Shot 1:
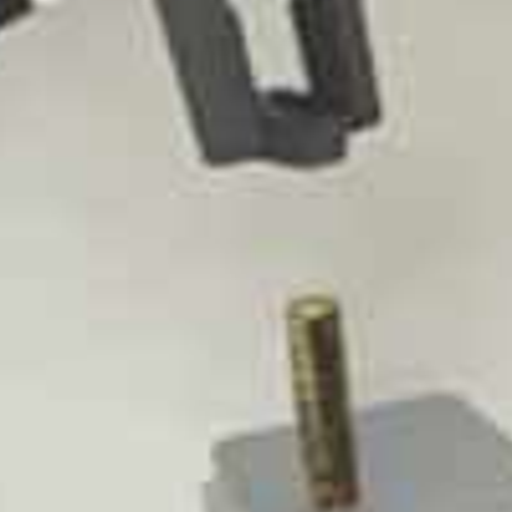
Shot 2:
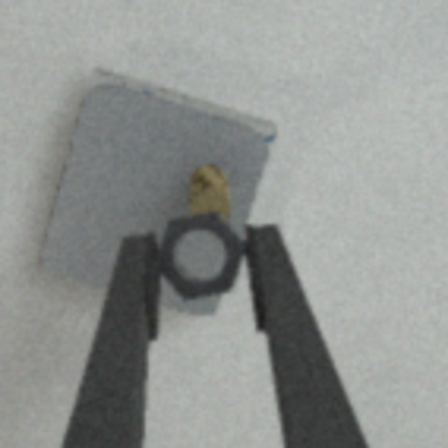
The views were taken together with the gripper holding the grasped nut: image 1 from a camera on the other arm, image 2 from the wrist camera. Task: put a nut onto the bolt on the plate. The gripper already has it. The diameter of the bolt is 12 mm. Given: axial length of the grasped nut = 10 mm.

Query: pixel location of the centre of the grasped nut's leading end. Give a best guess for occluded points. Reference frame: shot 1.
(291, 151)
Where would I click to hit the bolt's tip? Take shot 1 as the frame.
(312, 302)
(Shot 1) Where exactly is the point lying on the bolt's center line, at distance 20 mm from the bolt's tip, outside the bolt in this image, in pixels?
(303, 207)
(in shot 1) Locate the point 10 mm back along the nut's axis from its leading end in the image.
(297, 104)
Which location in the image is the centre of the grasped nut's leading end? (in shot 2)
(204, 254)
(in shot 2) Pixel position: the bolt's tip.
(210, 208)
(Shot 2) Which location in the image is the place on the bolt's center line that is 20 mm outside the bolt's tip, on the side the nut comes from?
(211, 224)
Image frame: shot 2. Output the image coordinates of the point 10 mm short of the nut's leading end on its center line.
(199, 256)
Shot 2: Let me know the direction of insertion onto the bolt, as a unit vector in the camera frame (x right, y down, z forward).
[0.02, -0.23, 0.97]
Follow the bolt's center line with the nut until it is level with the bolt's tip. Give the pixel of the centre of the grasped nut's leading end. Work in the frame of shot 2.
(203, 226)
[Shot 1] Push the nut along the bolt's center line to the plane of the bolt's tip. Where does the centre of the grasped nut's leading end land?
(305, 295)
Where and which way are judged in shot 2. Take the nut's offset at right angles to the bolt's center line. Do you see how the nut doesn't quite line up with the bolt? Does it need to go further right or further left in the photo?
It needs to go further right.
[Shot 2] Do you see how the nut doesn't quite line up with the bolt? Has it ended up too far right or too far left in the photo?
It's ended up too far left.
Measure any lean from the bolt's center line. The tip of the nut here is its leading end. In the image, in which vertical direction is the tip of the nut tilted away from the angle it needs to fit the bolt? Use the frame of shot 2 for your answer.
Down
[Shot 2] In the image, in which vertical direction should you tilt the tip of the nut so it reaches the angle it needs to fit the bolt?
Up
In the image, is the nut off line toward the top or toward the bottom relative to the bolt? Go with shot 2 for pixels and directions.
Toward the bottom
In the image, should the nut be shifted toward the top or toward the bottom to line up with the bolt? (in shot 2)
Toward the top
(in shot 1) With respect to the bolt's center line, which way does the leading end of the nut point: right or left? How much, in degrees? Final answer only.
Left, 13 deg
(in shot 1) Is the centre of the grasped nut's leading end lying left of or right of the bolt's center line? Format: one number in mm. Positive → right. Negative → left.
-1.3
